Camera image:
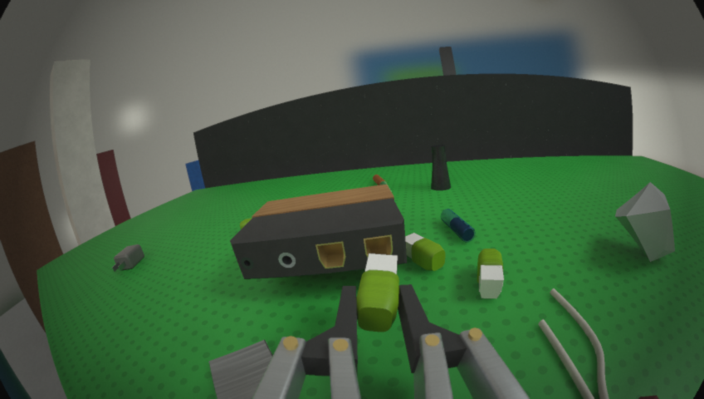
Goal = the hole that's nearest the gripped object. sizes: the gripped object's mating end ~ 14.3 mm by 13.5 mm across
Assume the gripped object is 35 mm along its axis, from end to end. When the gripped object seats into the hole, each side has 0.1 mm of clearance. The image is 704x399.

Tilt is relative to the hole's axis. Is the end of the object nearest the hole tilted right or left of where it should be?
right

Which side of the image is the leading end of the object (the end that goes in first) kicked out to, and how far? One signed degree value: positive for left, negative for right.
-11°

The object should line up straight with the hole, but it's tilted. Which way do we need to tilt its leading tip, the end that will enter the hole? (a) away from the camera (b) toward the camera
a

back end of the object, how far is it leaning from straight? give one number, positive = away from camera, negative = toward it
+2°

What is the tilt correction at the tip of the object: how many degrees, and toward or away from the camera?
2° away from the camera

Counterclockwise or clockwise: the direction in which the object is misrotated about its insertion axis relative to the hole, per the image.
clockwise

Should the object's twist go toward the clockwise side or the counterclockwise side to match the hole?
counterclockwise
